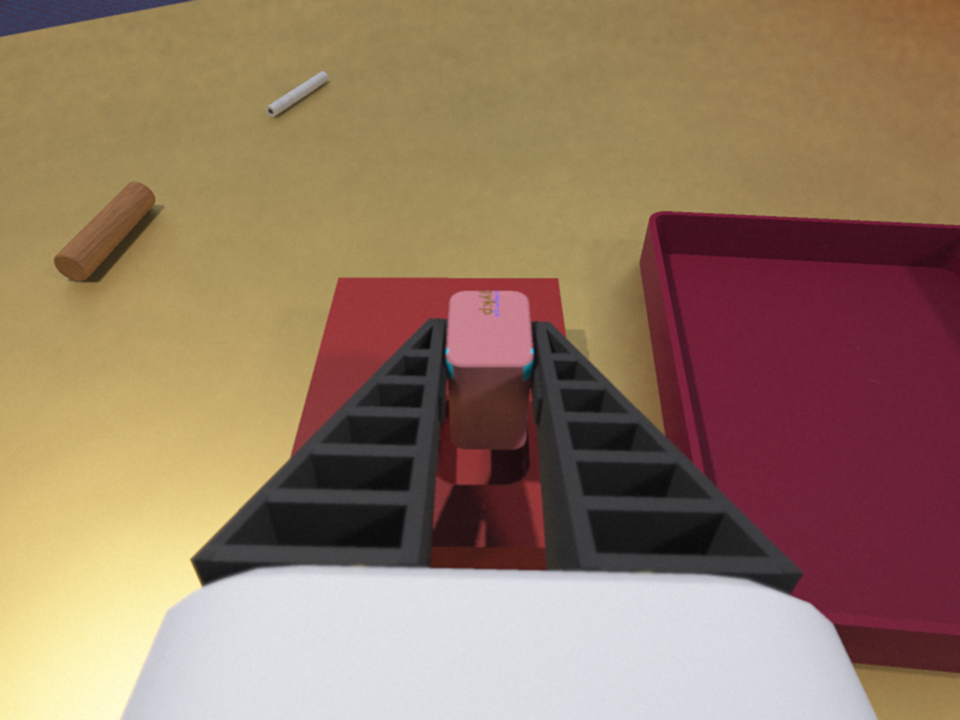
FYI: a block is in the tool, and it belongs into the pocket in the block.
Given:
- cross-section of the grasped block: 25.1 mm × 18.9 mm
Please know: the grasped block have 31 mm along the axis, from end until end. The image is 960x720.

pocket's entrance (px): [481, 435]
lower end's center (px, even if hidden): [488, 411]
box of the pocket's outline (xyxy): [434, 393, 527, 482]
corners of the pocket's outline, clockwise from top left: [440, 393], [521, 393], [527, 482], [434, 481]
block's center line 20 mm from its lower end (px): [488, 358]
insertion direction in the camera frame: [0.00, 0.71, 0.71]
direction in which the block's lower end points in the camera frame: [0.00, 0.70, 0.71]
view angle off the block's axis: 39 deg
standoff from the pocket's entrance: 10.1 mm
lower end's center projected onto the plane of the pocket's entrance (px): [488, 434]
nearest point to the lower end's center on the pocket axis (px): [481, 411]
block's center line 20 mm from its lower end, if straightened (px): [488, 357]
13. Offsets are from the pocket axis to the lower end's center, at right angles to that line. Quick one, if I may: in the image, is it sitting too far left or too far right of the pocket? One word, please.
right
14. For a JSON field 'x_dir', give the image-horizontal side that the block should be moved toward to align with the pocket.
left
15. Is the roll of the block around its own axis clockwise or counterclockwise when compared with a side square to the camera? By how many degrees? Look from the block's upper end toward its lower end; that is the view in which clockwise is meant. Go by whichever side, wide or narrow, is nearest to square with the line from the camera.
1 deg counterclockwise
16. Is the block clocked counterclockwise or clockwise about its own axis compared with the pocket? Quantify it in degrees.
0 deg
